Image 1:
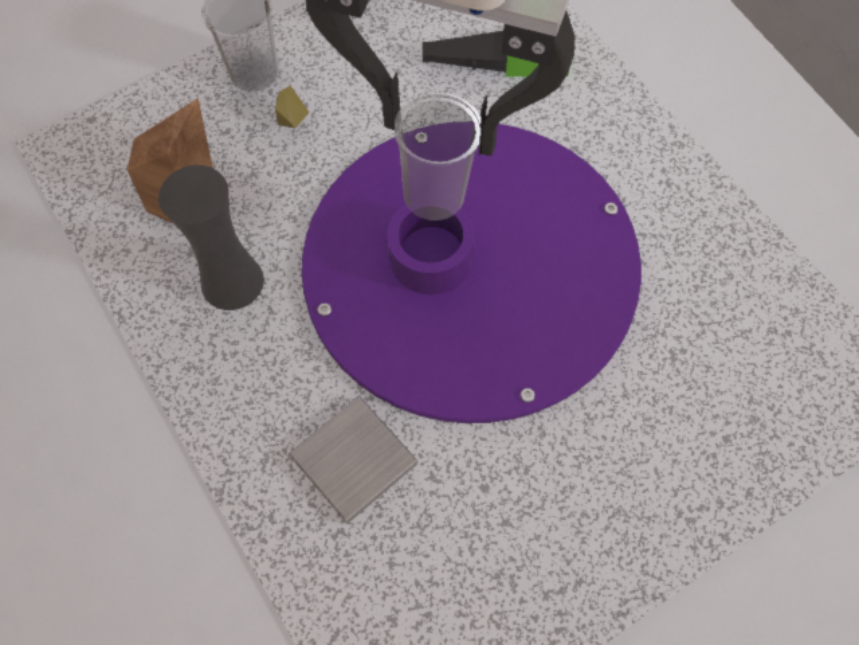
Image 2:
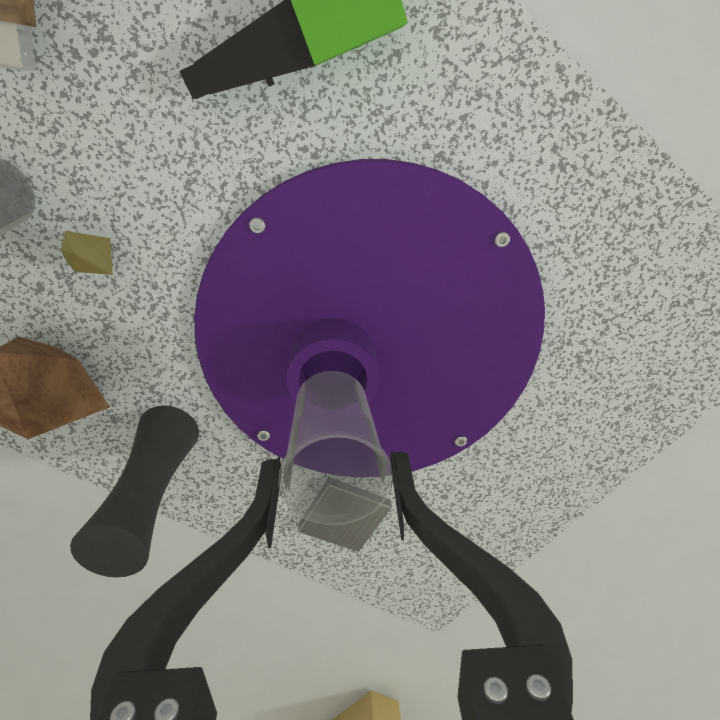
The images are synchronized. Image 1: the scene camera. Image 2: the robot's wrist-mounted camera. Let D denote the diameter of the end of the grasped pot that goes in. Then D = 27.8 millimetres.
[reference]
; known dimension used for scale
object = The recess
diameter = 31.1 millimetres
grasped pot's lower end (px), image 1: (434, 194)
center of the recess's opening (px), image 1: (430, 234)
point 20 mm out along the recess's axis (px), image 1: (430, 212)
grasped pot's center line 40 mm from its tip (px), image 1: (437, 140)
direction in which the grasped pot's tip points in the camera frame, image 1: [-0.03, 0.44, 0.90]
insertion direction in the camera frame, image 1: [0.02, 0.42, 0.91]
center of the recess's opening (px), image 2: (333, 381)
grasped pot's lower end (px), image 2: (331, 401)
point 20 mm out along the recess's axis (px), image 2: (332, 405)
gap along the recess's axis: 25.7 mm
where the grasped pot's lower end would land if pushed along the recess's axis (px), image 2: (331, 369)
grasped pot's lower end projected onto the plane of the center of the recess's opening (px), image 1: (434, 223)
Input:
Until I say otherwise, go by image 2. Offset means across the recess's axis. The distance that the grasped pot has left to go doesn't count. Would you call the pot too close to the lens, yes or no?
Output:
Yes
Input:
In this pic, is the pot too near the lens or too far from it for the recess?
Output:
Too near
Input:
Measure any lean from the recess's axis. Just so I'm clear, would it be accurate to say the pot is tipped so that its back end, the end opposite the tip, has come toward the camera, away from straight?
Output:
Yes
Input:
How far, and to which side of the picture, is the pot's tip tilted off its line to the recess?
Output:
2° to the left
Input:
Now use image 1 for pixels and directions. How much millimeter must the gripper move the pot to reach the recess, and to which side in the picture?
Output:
2.0 mm to the left
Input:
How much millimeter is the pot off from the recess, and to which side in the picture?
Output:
2.0 mm to the right
